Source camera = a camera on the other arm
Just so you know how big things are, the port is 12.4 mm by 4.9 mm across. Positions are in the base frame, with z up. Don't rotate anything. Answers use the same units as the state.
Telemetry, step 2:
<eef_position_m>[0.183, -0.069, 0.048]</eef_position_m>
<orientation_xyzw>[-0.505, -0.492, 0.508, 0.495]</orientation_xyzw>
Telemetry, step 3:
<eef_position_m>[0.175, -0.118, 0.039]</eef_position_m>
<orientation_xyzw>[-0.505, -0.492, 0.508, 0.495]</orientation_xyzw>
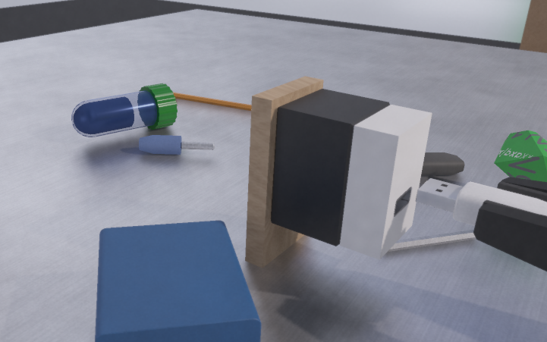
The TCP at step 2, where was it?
[0.183, -0.069, 0.048]
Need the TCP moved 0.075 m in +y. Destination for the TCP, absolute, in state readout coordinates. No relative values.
[0.175, -0.043, 0.039]
